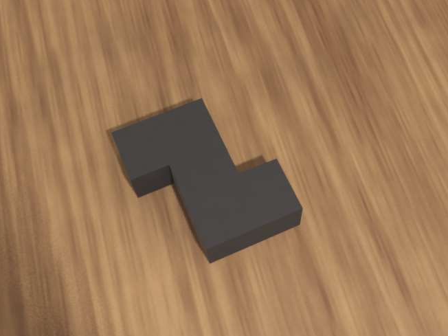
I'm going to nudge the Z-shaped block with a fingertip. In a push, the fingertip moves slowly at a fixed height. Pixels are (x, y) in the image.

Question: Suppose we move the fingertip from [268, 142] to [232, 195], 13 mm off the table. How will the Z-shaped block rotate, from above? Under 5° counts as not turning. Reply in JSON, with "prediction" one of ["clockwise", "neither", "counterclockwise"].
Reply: {"prediction": "clockwise"}
